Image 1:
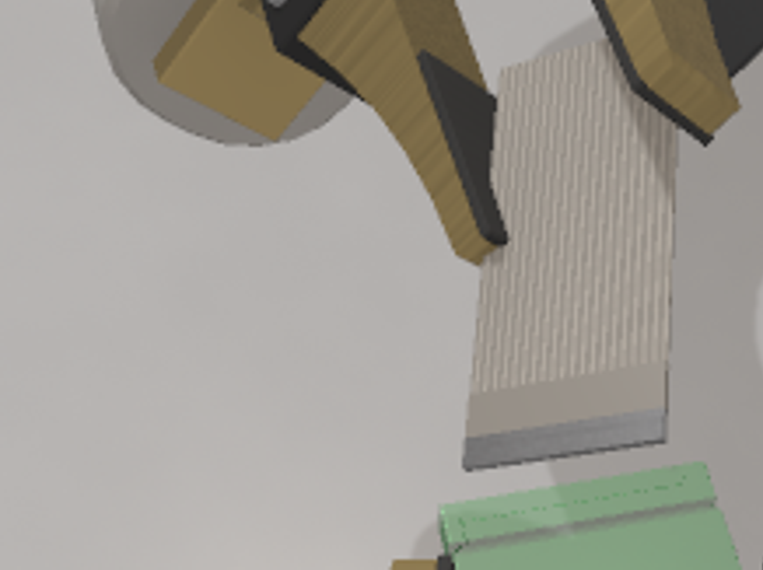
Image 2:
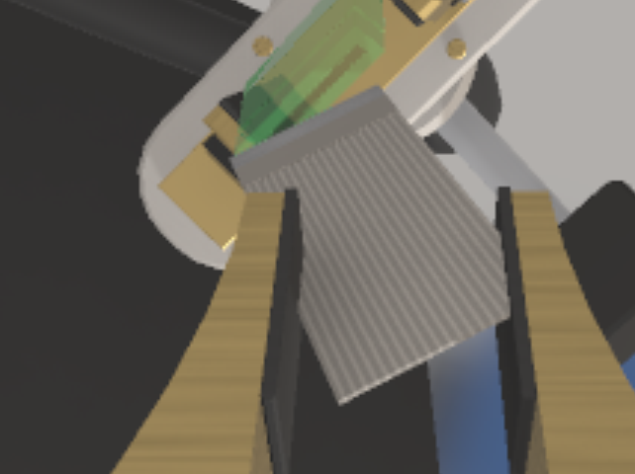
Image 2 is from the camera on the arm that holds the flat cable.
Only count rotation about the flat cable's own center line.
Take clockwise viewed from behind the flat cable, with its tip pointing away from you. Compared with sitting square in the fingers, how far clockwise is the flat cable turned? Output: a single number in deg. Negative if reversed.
-20
